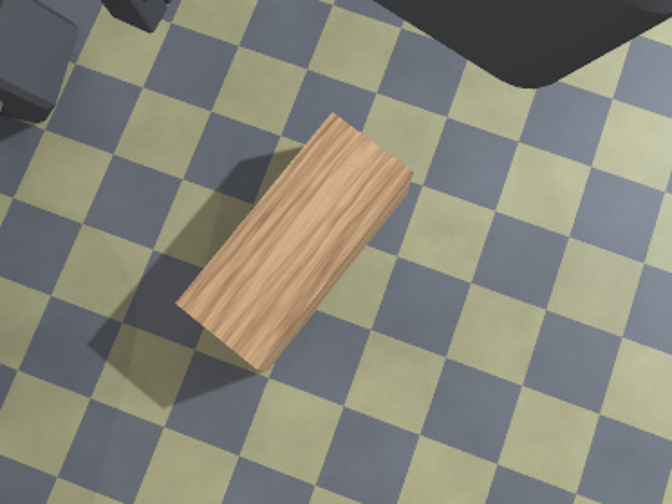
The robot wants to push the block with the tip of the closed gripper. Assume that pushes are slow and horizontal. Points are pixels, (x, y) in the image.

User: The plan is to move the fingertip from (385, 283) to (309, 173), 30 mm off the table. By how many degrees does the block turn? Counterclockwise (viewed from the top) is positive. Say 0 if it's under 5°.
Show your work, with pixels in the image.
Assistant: In the image, it goes mostly up.
The center of mass is at (299, 244). Projected to the push's height, it's at (298, 240).
The push's line passes right of the center of mass.
Pushing up, right of the center of mass, turns it counterclockwise.
Answer: 42
